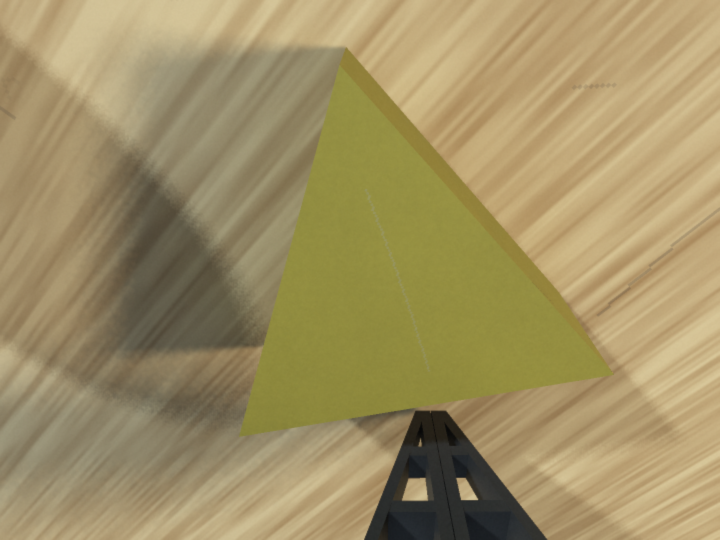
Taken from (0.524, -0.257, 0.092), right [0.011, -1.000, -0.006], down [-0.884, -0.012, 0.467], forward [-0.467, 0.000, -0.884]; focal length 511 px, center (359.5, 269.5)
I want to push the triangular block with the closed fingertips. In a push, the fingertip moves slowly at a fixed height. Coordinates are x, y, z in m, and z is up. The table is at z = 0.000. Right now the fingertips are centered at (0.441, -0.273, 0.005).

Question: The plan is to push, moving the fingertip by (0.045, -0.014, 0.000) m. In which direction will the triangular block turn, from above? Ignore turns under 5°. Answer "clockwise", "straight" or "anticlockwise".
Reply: anticlockwise

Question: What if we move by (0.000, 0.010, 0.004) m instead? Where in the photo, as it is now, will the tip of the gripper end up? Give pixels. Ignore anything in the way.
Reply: (385, 431)

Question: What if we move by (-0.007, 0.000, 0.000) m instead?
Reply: (428, 439)

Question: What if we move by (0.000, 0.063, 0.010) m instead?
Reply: (135, 449)

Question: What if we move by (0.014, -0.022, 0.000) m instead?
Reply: (539, 370)
